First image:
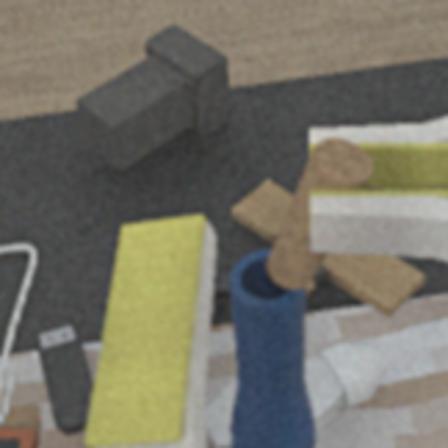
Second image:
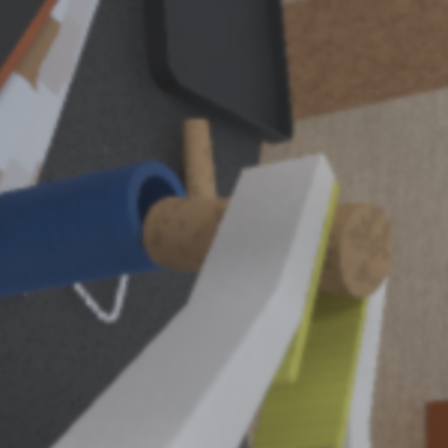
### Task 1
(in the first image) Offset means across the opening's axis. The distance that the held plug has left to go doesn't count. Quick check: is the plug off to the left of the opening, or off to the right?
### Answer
It's off to the right.
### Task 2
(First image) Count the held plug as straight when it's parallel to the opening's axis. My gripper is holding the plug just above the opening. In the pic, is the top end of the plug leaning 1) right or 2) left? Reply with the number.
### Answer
1
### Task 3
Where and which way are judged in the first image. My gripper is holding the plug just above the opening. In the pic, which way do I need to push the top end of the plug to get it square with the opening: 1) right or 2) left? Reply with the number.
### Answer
2
